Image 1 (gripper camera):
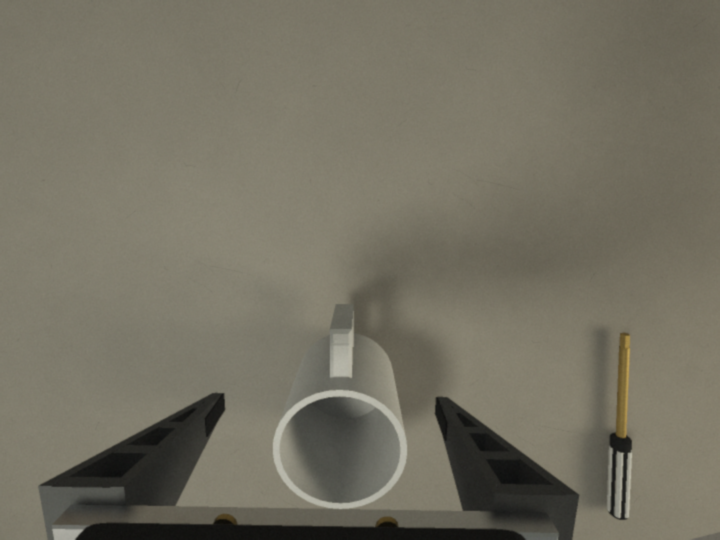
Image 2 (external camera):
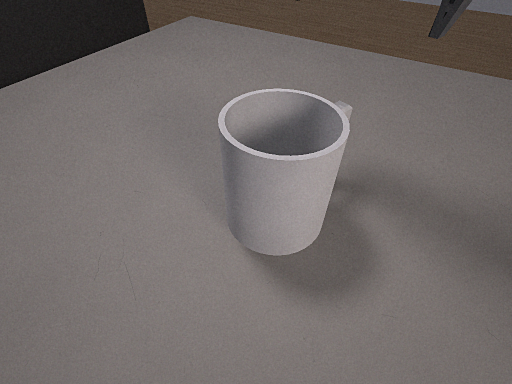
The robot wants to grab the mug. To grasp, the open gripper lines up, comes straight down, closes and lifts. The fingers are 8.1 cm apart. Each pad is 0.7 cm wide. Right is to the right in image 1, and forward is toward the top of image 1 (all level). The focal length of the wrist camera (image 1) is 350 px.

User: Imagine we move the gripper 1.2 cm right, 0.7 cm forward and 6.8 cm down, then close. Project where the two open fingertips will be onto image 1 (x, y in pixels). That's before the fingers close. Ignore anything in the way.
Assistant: (290, 323) and (432, 325)

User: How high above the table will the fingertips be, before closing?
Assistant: 5.4 cm

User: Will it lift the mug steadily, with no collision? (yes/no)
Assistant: yes
